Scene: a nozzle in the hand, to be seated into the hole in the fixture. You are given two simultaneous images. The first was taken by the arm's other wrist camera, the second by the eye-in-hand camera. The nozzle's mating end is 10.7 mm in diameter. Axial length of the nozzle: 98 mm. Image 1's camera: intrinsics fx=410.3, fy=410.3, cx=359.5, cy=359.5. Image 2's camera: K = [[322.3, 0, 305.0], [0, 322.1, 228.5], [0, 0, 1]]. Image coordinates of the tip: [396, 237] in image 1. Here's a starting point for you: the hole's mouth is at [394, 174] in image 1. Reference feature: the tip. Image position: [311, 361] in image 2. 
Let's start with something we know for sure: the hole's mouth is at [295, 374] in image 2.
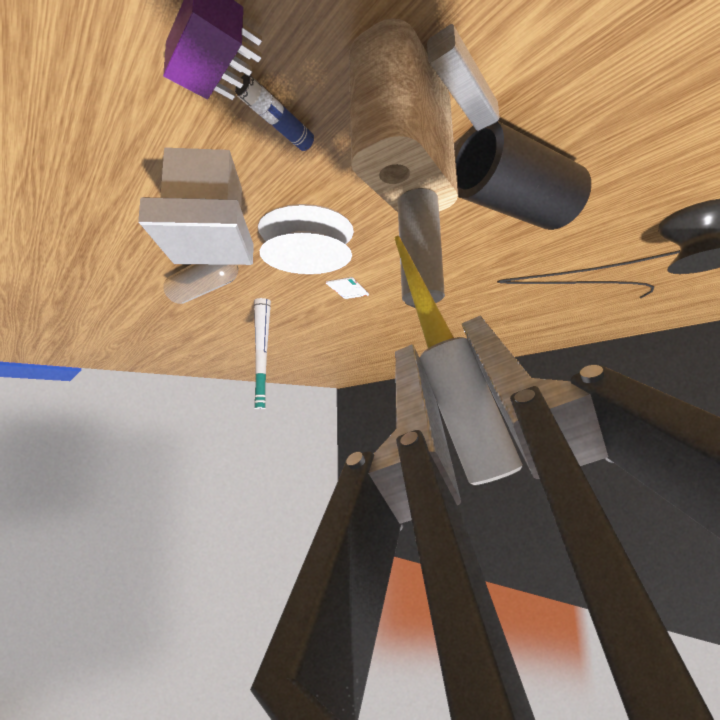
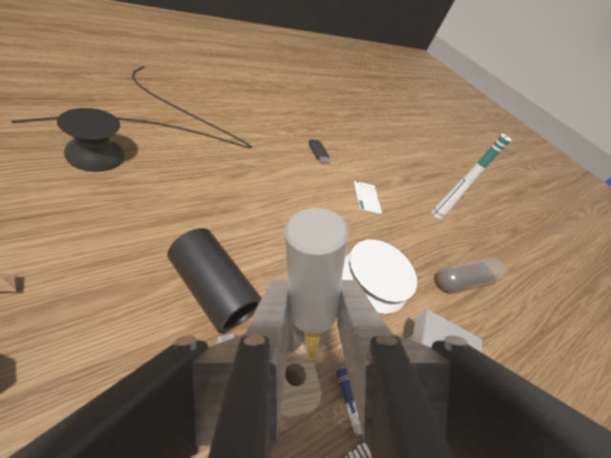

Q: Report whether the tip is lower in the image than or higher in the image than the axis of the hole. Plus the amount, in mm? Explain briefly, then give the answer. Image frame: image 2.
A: Tip at [311, 361], hole at [295, 374]
Gap along the axis ≈ 30.0 mm
Pushed straight in, it lands at [295, 379]
Its miss has a component of 4.9 px down in the image
Scale that way ≈ 1.81 px/mm
Offset = 4.9 / 1.81 = 2.7 mm
So: 2.7 mm lower
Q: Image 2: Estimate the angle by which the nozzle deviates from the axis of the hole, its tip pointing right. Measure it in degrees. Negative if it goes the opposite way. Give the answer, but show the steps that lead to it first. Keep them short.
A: Tip at [311, 361]
50 mm back along its center line: [313, 310]
If it were straight, that would be at [352, 317]
The difference has a component of 36.6 px left
At about 2.36 px/mm, that's 36.6 / 2.36 = 15.5 mm
Its tail end leans asin(15.5 / 50) = 18° that way, so its tip points right
So: 18
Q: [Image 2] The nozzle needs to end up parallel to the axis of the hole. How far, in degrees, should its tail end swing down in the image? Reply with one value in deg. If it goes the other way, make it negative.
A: 2
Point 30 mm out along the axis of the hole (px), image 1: [397, 240]
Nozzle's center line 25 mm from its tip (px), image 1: [419, 291]
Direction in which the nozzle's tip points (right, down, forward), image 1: [-0.33, -0.91, 0.25]
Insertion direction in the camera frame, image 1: [-0.02, -0.98, 0.19]
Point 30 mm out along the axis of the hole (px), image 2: [312, 355]
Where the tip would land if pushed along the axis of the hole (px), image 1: [393, 170]
